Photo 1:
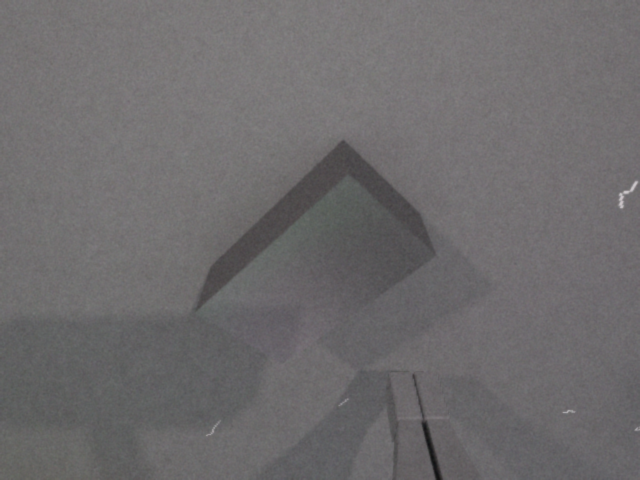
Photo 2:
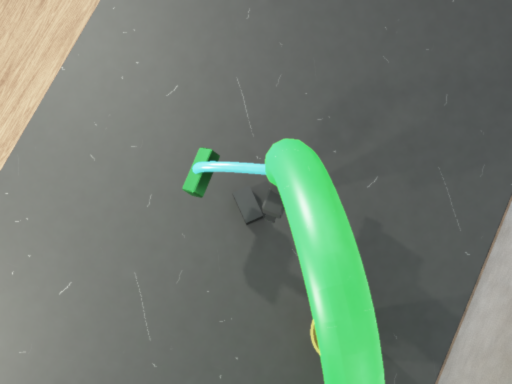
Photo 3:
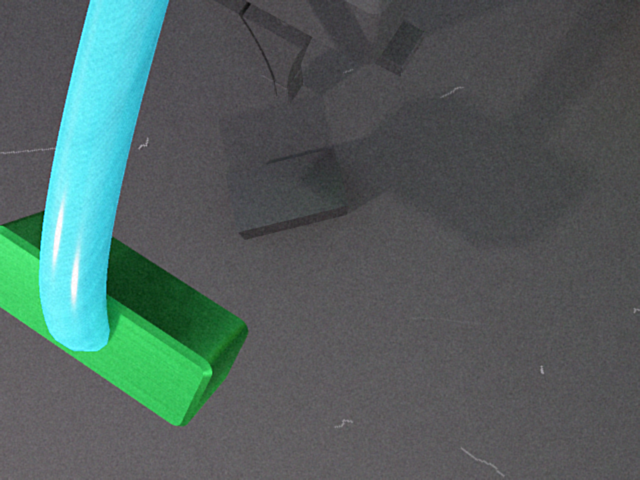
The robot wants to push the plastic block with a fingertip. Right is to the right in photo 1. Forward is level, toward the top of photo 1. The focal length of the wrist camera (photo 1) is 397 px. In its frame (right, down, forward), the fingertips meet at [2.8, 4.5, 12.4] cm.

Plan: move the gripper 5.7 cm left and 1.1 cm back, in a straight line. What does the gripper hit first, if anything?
Nothing

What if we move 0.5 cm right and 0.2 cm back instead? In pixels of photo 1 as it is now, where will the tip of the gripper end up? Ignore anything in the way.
[426, 388]

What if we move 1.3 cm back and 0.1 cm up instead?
[405, 411]

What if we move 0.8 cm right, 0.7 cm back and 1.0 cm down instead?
[426, 370]
